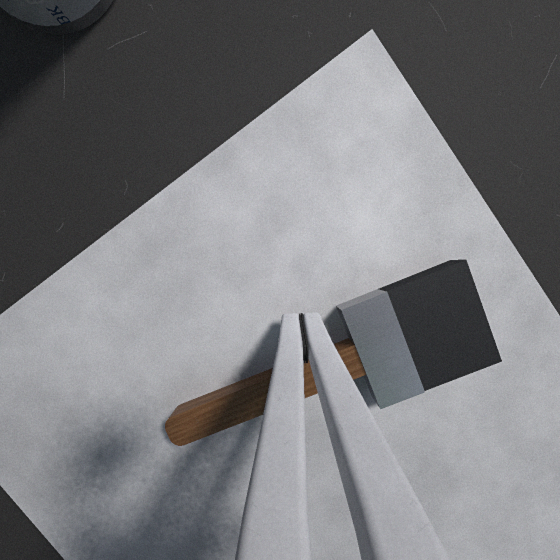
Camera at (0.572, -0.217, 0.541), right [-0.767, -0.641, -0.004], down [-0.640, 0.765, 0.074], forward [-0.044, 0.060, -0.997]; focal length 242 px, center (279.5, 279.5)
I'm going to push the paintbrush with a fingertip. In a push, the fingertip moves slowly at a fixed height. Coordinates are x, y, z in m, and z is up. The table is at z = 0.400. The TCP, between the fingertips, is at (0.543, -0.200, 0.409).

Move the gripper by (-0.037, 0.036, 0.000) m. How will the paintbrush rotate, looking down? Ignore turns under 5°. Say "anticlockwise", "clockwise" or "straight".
anticlockwise
